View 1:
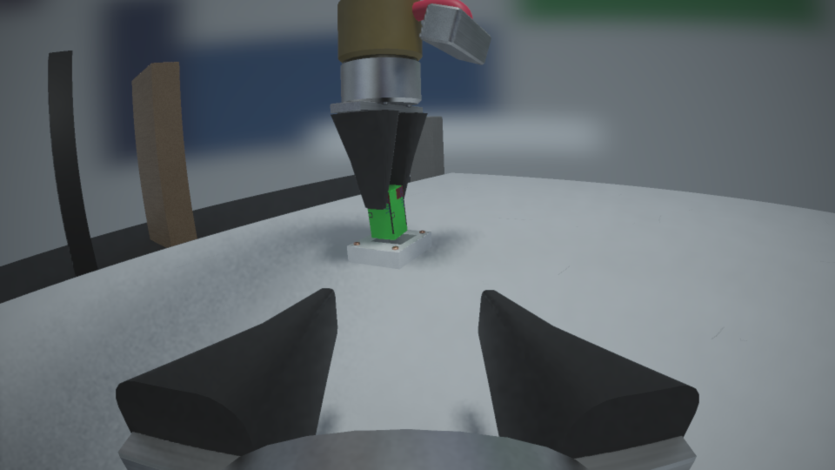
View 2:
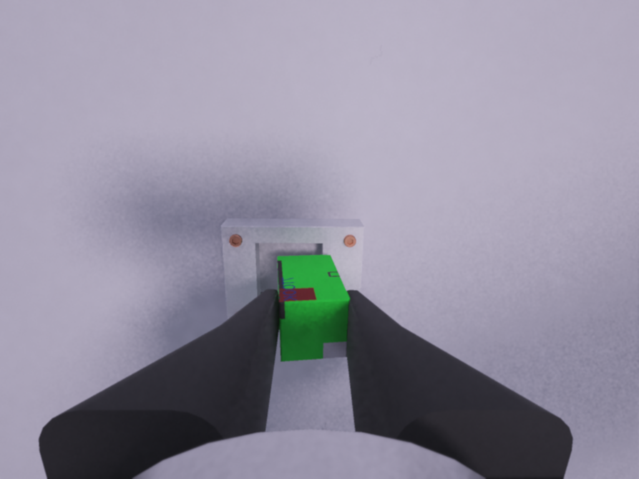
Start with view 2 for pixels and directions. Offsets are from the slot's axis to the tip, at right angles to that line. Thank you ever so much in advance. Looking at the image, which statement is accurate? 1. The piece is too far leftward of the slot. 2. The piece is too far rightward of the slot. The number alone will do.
2
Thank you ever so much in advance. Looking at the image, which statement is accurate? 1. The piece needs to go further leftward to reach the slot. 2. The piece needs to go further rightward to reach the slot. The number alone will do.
1
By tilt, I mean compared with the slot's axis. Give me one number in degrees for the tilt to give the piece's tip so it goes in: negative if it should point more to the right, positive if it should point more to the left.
-5.0°
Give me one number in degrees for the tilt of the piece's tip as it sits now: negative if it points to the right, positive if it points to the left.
+5.0°
